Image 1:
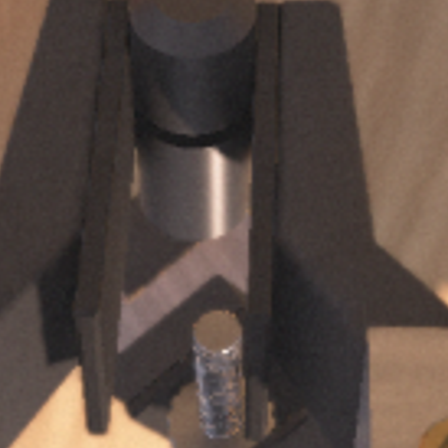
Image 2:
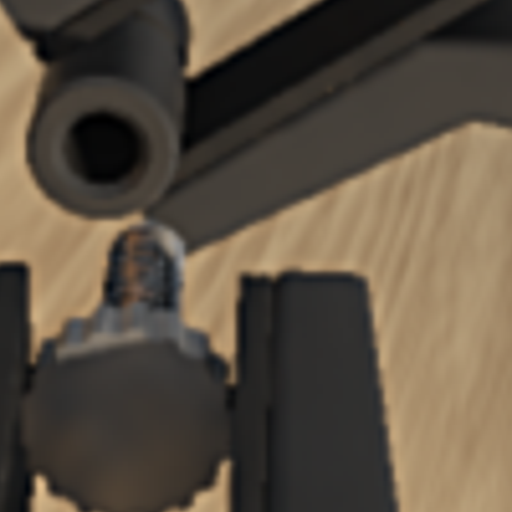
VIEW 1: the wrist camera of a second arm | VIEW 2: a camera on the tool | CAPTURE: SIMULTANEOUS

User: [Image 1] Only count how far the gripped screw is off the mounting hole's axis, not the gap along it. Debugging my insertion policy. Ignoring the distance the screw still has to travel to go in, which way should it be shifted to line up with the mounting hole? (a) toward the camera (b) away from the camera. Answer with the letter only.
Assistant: b
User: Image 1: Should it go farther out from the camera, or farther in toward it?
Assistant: Farther out from the camera, 2.9 mm.
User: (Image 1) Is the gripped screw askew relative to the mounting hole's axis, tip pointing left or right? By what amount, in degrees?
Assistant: left, 1°
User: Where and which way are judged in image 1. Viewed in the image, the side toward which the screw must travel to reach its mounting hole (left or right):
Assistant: Left
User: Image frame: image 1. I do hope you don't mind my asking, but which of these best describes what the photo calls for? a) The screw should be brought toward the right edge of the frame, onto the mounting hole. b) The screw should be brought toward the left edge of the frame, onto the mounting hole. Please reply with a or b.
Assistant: b
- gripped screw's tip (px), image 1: (216, 331)
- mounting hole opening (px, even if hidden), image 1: (196, 195)
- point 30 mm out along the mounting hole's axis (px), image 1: (199, 383)
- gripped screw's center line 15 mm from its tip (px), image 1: (220, 414)
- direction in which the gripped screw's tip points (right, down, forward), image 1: [0.00, -0.66, -0.75]
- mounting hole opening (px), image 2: (100, 152)
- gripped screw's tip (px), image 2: (146, 256)
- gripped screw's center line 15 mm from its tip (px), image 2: (131, 389)
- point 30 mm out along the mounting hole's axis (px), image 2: (57, 378)
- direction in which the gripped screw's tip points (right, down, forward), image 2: [0.01, -0.42, 0.91]
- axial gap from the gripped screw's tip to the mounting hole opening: 15.5 mm
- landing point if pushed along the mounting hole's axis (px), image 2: (160, 151)
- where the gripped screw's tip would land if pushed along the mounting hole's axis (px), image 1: (216, 228)
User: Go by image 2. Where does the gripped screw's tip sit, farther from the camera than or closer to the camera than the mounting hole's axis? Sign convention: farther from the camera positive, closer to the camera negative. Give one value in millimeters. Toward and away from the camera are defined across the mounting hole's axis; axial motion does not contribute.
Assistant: -0.6
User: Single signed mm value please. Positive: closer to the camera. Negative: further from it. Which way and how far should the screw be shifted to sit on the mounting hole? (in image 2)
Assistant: -0.6
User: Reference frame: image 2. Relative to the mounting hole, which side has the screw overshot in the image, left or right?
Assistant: Right
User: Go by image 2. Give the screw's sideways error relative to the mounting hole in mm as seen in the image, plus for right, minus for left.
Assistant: +3.3 mm
